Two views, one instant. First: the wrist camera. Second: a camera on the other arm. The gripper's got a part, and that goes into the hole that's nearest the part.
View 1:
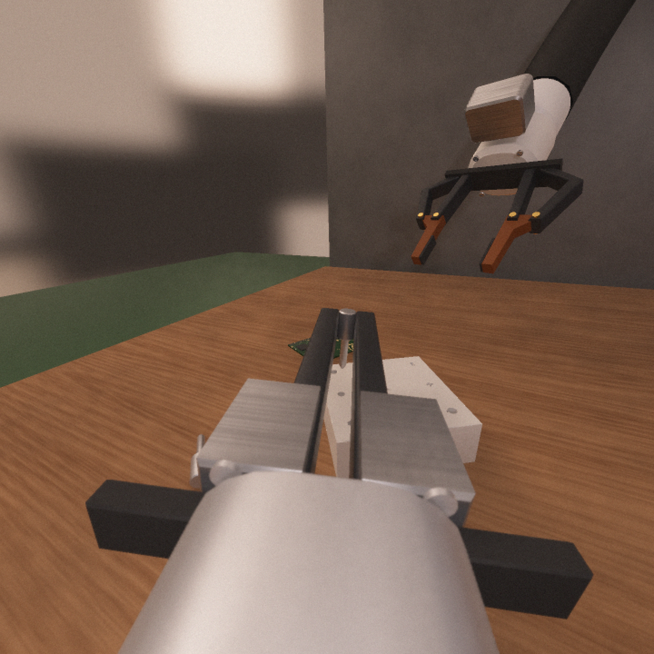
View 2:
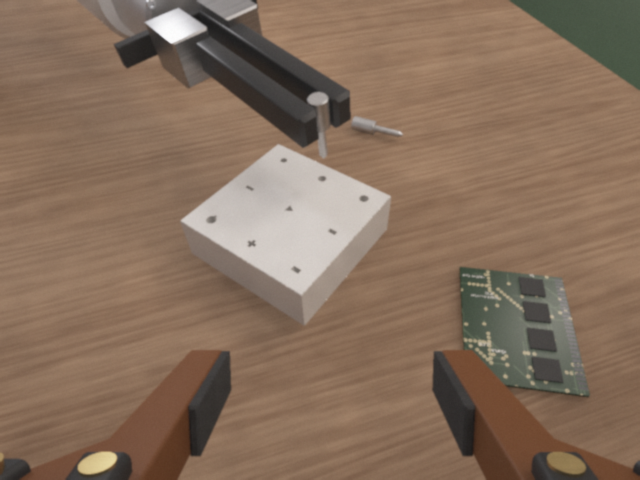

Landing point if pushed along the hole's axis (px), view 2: [324, 181]
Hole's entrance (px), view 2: [322, 178]
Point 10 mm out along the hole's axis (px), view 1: [341, 379]
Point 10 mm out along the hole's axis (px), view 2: [321, 163]
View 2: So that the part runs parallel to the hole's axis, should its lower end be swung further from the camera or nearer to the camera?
Nearer
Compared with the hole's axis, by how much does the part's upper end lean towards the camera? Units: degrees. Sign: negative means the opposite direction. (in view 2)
4
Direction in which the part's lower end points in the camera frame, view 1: [-0.07, 0.93, 0.36]
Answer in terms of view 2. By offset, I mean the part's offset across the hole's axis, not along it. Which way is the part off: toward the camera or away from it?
Toward the camera, 2 mm.
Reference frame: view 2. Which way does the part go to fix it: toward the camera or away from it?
Away from the camera, 2 mm.
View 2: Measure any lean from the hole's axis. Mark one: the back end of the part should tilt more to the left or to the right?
right
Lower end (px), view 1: [342, 368]
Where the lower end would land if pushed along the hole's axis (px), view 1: [342, 391]
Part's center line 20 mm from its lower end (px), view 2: [320, 124]
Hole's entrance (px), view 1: [341, 394]
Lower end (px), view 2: [323, 157]
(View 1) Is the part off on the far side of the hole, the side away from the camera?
Yes
